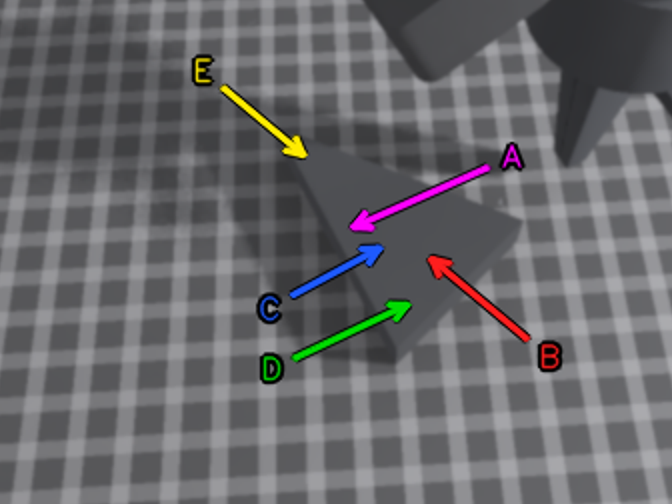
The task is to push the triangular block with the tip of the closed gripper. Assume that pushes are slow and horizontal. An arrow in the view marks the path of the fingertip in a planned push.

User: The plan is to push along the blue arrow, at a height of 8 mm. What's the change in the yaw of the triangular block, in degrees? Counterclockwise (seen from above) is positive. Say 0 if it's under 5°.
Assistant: 0
